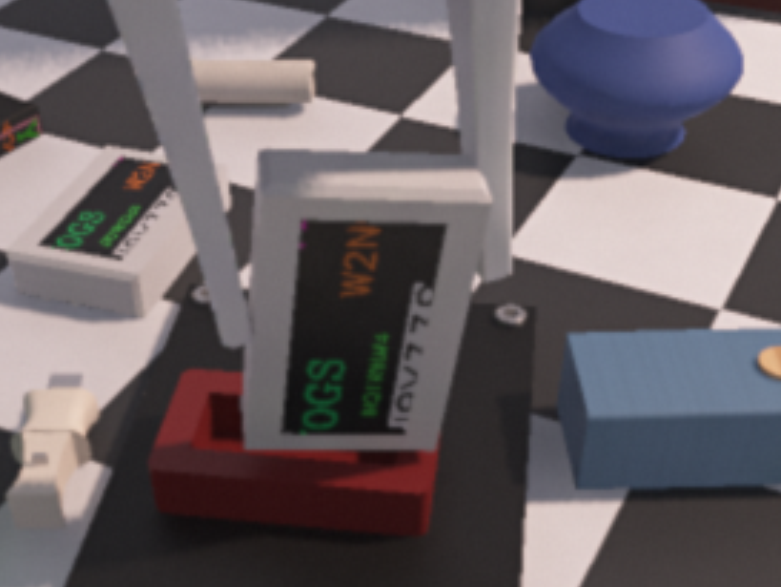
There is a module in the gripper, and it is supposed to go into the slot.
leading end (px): (336,431)
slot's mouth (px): (298,427)
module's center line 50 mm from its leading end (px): (372,186)
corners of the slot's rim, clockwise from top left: (208,392), (405,407), (395,465), (188,448)
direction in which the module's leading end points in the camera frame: [-0.09, 0.68, 0.72]
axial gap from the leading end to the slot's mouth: 3.6 mm
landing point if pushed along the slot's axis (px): (337,447)
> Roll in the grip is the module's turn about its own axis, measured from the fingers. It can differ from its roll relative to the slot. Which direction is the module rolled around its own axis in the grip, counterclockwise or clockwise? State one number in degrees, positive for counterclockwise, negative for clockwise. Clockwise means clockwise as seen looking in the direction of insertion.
-9
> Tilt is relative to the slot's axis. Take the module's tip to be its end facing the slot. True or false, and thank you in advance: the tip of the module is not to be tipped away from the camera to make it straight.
True
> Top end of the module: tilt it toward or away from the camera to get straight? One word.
away
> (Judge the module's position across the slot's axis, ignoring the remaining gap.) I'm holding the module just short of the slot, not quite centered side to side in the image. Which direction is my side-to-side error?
Rightward.
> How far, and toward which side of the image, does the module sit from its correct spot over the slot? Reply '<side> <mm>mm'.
right 6.8mm
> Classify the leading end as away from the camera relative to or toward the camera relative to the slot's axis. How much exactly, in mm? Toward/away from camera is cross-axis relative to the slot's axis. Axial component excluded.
toward, 5.8 mm
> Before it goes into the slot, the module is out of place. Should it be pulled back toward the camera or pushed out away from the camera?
Pushed out
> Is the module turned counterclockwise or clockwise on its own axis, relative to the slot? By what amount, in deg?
counterclockwise, 14°
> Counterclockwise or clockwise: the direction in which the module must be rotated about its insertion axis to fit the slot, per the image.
clockwise
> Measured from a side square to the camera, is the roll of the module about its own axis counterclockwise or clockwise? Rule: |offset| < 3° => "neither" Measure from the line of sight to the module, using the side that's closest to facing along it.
counterclockwise
